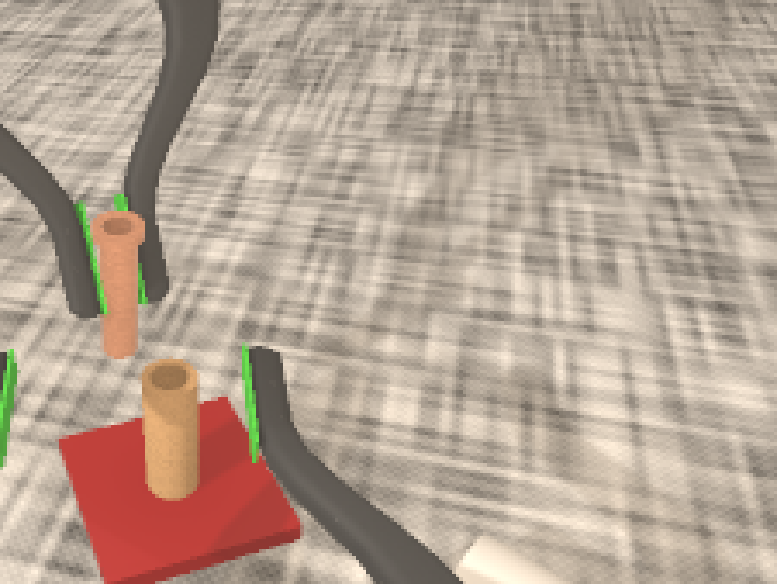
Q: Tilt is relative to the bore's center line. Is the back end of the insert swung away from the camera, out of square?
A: No

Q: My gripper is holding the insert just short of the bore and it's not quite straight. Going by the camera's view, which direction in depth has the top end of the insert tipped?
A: Toward the camera

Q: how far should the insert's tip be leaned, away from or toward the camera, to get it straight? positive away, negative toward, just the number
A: -5°

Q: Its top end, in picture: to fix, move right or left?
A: left

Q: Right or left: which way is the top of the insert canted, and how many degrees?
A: Right, 3 degrees

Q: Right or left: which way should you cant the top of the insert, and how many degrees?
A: Left, 3 degrees

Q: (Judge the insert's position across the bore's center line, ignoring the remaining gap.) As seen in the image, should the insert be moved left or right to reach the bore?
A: Right

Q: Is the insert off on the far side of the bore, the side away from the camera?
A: Yes
